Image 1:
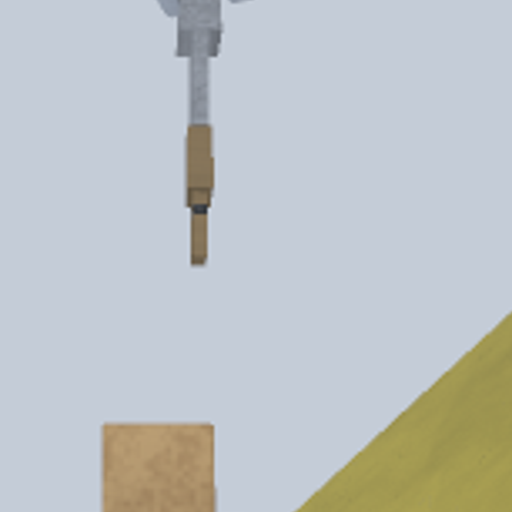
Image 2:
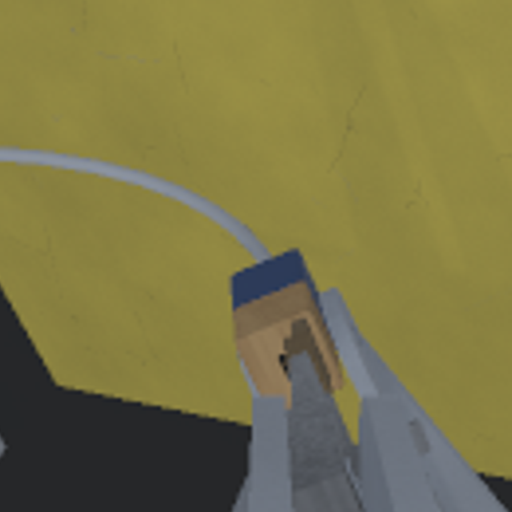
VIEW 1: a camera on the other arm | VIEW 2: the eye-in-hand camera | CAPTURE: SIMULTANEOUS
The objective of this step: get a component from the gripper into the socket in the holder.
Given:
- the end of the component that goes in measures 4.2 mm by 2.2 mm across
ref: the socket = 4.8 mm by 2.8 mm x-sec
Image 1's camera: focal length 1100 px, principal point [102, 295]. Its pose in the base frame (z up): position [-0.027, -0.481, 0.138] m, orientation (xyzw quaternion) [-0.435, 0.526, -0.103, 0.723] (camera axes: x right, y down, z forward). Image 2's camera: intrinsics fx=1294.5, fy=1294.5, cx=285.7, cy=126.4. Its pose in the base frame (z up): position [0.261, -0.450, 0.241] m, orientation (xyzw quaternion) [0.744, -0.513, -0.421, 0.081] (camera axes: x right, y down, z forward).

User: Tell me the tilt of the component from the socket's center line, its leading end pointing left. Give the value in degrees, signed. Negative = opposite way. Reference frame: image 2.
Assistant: -1
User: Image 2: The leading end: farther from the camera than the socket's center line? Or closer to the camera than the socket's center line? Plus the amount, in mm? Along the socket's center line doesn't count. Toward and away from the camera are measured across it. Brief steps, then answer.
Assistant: Image 2: leading end at [303, 332], socket at [290, 365]
Image 1: leading end at [199, 260], socket at [155, 425]
Let g be the gap along the axis, d the offset away from image 2's camera, and s the offset to the right in image 2
s ≈ 2.8 mm
In image 2 it looks -4.1 mm out along the axis: 0.5 g + 0.86 d - 0.01 s = -4.1
In image 1 it looks 23.6 mm out along the axis: 1.0 g + 0.04 d + 0.01 s = 23.6
Solving: g = 24.3 mm, d = -18.9 mm
So: closer, 18.9 mm
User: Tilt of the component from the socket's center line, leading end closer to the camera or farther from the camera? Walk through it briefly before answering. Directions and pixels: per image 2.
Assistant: If it were straight, the component would be seen about 29° from end-on
It's seen about 17° from end-on
Its rear end leans 29 - 17 = 12° closer to the camera, so its leading end points farther from the camera
So: farther
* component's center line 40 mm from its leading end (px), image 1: [198, 26]
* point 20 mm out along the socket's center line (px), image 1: [154, 268]
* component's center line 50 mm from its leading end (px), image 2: [321, 483]
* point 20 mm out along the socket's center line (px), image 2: [300, 434]
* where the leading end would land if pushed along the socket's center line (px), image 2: [290, 256]
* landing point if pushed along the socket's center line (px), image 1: [201, 431]
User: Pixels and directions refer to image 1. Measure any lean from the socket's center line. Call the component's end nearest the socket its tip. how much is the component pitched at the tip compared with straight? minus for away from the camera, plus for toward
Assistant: +12°
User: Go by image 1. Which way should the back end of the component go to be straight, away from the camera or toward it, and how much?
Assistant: Toward the camera, 12 degrees.
